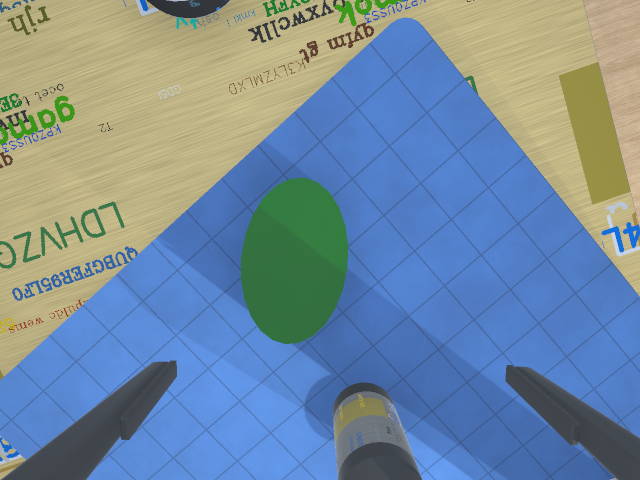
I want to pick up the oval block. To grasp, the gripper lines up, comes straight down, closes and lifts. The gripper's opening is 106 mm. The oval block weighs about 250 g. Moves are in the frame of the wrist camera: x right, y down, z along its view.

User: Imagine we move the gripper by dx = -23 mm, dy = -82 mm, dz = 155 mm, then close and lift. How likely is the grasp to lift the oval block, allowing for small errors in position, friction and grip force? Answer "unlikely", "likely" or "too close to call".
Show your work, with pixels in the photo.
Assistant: Open fingertips: (223, 182) and (372, 186)
Their height above the table: 24 mm
Way in: clear.
The fingers overlap it by 19 mm from their tips.
They meet a corner or a slope.
That's too steep for friction to hold.
Answer: unlikely

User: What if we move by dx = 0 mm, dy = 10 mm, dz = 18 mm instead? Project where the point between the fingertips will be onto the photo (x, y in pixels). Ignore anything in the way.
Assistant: (339, 380)

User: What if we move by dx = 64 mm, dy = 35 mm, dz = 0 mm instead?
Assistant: (541, 477)

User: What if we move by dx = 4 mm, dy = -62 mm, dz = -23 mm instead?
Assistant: (363, 166)

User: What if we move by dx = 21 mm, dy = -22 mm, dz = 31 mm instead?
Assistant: (390, 290)

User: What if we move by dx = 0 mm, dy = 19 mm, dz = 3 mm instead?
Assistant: (341, 426)

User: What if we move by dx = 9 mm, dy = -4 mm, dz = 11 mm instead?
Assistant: (365, 350)

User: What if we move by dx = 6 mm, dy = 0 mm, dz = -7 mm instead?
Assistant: (363, 378)

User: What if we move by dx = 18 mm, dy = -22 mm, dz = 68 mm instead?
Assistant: (370, 280)
